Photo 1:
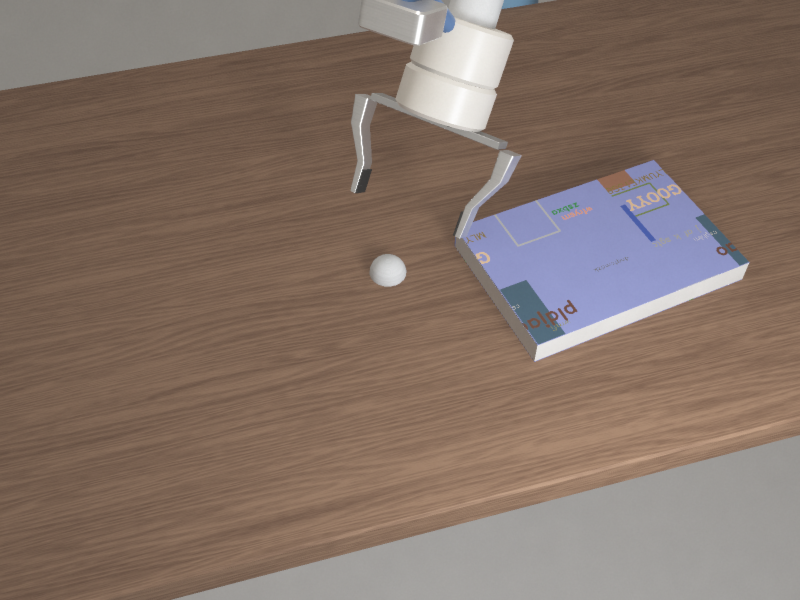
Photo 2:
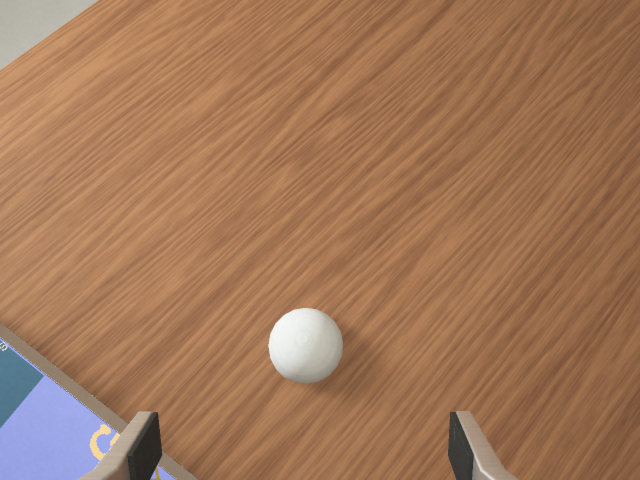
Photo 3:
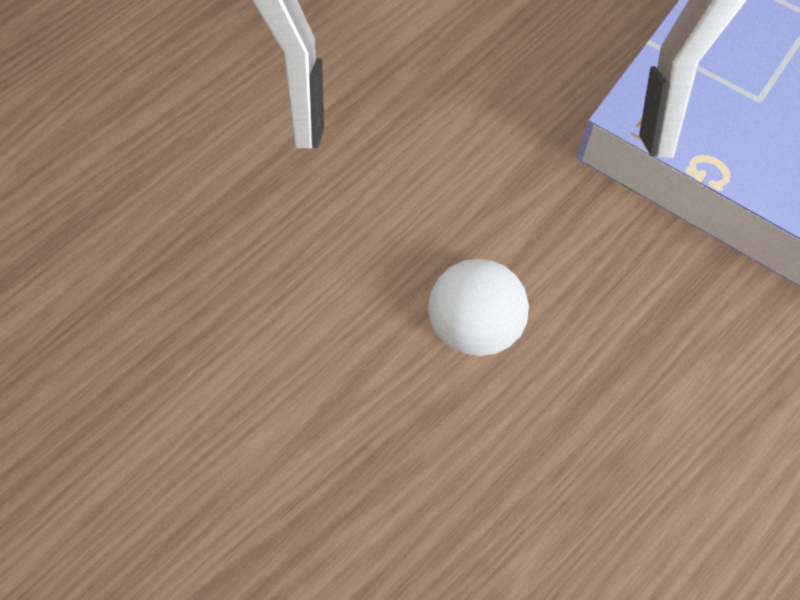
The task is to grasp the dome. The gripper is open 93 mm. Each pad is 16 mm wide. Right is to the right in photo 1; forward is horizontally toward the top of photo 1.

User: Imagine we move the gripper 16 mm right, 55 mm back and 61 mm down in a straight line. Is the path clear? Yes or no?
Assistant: No
